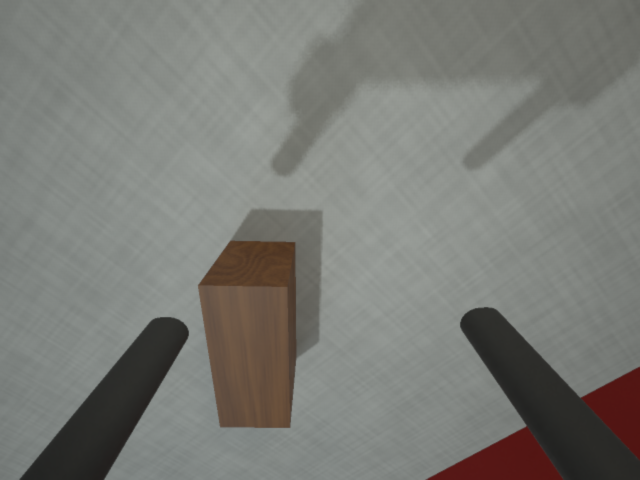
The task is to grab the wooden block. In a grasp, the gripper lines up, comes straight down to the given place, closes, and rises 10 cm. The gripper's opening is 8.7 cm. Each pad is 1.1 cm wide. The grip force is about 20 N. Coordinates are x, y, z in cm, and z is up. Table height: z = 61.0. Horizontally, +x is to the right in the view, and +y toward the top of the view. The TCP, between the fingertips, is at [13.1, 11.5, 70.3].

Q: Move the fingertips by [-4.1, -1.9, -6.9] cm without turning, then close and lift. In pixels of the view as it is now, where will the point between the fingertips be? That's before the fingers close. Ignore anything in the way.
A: [248, 273]

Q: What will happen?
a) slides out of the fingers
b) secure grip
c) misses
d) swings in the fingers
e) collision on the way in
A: b
